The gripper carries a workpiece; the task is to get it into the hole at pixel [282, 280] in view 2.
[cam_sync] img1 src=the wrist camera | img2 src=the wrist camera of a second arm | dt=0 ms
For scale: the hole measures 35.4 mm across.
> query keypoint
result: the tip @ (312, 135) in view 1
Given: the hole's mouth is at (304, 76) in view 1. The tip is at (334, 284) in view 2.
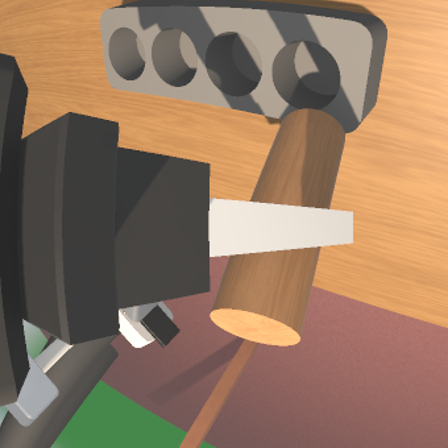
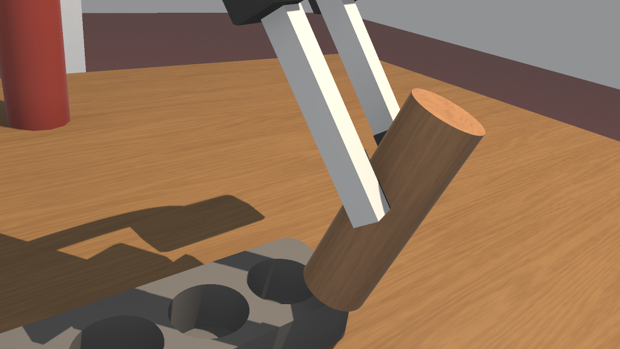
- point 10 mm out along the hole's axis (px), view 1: (295, 82)
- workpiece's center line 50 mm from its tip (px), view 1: (285, 219)
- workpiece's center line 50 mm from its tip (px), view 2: (387, 202)
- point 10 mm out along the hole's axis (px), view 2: (284, 263)
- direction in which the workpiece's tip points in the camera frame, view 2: [-0.42, 0.78, 0.46]
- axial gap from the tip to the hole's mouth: 10 mm
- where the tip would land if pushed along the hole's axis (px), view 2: (331, 301)
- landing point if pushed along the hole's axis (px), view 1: (320, 127)

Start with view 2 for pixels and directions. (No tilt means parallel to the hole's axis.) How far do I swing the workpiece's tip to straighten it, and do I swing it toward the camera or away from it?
3°, toward the camera

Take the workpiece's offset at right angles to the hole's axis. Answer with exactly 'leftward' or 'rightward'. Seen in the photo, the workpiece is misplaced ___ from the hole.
rightward

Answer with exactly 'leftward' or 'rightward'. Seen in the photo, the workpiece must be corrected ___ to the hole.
leftward

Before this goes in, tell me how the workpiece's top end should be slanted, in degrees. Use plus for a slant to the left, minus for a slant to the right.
+19°

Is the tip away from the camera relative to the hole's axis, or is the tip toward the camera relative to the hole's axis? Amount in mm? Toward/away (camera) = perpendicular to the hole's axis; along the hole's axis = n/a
toward, 10 mm

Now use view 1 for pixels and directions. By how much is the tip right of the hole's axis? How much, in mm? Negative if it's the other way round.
7
